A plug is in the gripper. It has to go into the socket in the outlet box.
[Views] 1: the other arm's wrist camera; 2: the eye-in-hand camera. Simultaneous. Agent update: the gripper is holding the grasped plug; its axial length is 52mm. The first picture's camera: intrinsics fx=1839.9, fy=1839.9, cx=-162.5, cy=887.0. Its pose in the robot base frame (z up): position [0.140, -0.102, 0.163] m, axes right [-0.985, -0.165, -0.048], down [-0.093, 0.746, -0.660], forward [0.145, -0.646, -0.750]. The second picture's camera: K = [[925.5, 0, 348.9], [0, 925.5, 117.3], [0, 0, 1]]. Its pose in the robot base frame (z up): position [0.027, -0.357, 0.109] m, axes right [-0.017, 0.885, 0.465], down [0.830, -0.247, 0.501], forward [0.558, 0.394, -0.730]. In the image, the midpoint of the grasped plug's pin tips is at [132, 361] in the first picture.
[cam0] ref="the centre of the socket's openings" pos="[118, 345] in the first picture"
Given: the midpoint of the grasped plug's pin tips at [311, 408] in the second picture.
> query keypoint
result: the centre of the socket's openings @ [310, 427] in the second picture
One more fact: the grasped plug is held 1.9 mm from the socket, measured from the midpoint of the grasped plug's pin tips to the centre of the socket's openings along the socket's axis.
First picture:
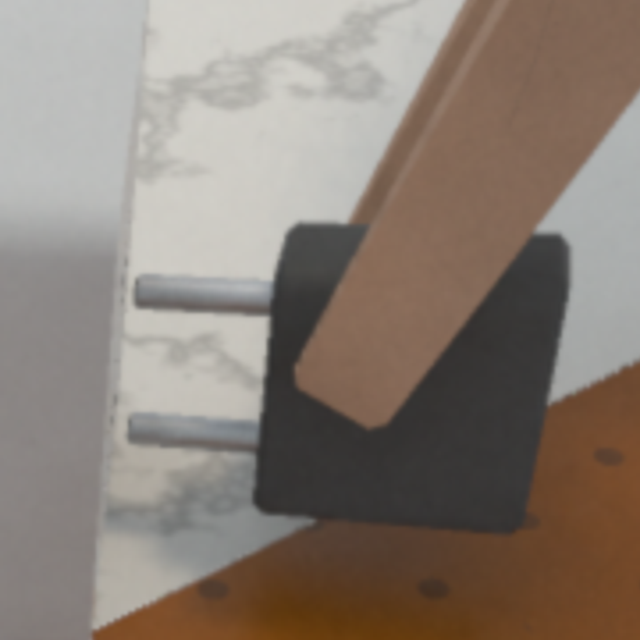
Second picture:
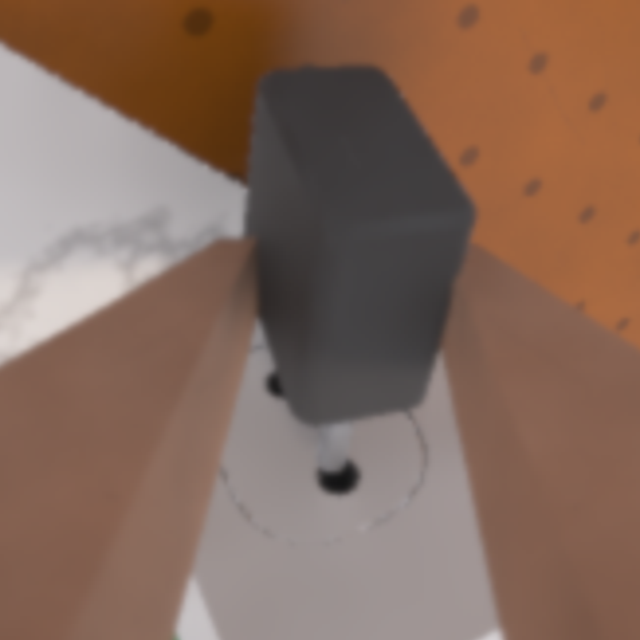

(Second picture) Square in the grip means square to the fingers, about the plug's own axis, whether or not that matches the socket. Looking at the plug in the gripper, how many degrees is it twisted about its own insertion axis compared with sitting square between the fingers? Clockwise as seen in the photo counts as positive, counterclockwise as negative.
-20°
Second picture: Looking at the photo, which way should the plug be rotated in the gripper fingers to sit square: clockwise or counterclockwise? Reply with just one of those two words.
clockwise
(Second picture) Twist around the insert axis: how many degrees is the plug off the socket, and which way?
9°, clockwise
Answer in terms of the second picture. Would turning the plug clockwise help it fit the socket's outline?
No.
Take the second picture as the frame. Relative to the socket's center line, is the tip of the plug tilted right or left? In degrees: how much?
7° left
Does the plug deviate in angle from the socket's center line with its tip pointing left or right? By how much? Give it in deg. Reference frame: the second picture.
7° left
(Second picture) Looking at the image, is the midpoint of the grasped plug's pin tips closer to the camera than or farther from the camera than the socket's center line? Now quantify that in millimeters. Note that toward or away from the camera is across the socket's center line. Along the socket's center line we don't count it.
1.9 mm farther
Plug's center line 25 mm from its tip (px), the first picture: [325, 374]
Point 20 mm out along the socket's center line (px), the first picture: [272, 352]
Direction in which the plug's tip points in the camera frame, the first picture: [-0.96, -0.14, 0.26]
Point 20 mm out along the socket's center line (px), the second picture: [309, 336]
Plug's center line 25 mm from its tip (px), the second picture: [332, 291]
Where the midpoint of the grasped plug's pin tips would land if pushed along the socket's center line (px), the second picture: [311, 416]
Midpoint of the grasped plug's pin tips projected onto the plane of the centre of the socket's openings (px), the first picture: [117, 360]
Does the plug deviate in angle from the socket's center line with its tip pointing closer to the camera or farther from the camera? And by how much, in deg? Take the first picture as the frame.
7° farther
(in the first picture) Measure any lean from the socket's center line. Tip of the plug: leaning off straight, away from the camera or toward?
Away
